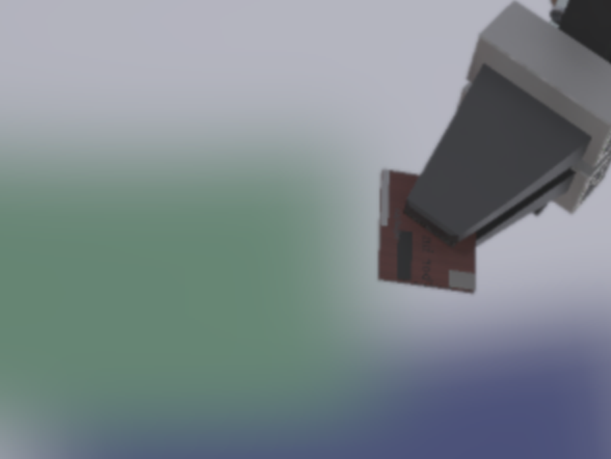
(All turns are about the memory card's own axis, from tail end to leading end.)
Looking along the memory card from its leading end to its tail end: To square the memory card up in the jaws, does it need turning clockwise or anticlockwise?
anticlockwise
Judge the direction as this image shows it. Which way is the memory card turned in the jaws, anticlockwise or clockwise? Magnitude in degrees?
clockwise, 4°
